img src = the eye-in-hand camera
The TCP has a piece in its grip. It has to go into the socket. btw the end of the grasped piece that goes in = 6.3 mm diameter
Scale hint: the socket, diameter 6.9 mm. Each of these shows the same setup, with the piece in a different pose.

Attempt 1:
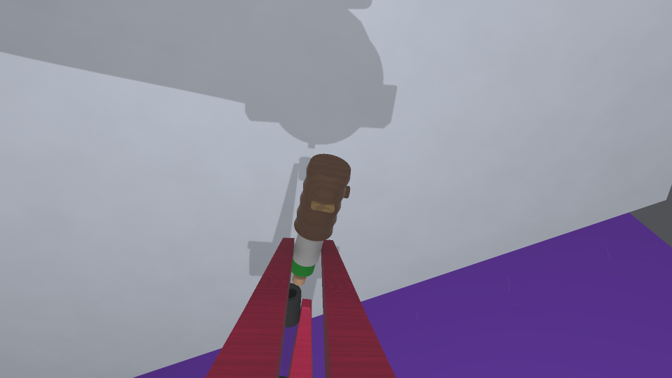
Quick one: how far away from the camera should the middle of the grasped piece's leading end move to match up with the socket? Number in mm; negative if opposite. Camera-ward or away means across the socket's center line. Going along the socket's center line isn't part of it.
1.6
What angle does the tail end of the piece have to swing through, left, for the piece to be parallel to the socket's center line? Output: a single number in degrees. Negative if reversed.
8
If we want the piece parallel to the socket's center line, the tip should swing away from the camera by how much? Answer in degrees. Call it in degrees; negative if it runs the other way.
0

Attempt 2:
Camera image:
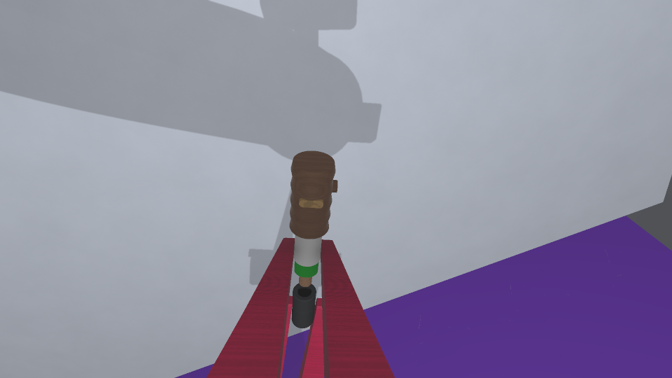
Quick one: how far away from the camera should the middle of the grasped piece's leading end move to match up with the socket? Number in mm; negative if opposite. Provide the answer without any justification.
0.0
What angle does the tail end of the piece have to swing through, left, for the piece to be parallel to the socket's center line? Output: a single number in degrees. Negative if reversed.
0
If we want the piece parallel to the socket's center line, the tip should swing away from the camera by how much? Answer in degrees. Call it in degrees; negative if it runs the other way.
0

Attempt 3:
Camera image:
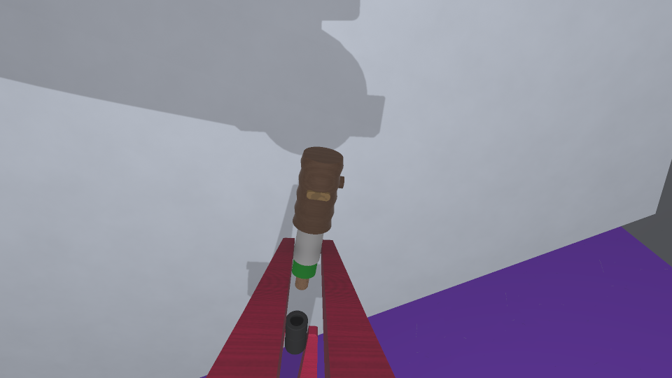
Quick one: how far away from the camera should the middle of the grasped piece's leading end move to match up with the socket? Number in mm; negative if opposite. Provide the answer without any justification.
-1.0
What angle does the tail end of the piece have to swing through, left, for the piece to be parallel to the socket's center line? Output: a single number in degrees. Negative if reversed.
5
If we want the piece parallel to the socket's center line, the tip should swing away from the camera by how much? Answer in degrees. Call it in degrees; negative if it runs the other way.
6

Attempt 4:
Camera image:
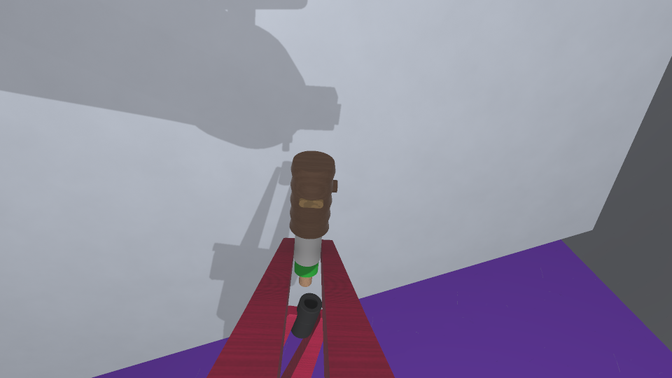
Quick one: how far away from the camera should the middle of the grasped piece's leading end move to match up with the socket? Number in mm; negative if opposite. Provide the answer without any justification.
-1.9
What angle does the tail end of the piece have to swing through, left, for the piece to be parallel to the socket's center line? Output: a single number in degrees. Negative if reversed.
-9
